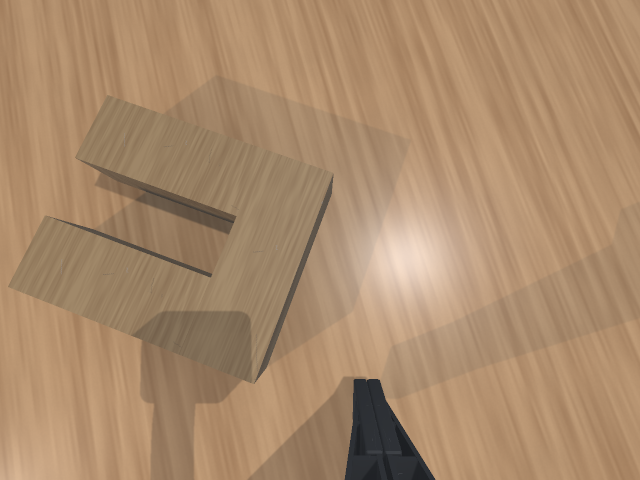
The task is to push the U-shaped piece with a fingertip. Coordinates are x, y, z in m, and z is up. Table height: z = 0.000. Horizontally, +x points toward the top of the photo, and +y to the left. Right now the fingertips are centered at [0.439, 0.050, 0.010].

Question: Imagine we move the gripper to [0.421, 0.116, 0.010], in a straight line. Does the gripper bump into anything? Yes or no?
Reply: No
